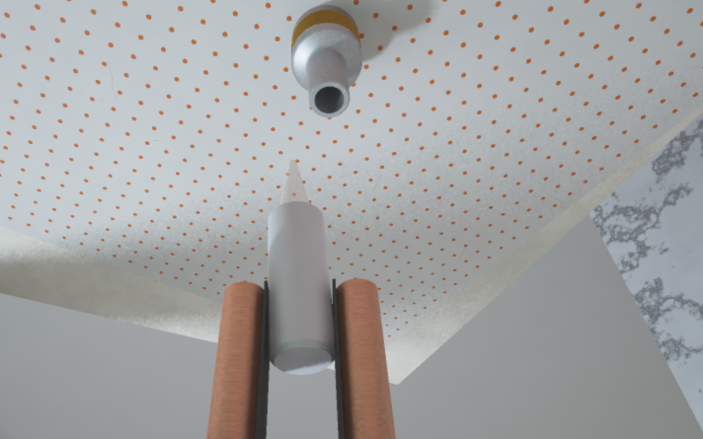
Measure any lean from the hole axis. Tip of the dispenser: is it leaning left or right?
Left.

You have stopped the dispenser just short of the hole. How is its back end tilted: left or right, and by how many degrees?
Right, 2°

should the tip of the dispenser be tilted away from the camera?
yes

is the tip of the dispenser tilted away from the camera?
no

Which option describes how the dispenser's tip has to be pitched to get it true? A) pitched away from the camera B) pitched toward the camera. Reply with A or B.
A

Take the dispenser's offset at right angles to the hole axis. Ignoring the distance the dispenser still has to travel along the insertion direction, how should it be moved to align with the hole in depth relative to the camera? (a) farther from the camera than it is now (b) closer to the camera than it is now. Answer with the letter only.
a

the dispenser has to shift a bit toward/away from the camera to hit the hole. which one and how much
away, 8 mm

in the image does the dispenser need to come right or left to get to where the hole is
right

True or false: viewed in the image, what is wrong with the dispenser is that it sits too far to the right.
False

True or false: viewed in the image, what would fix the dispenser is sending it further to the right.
True
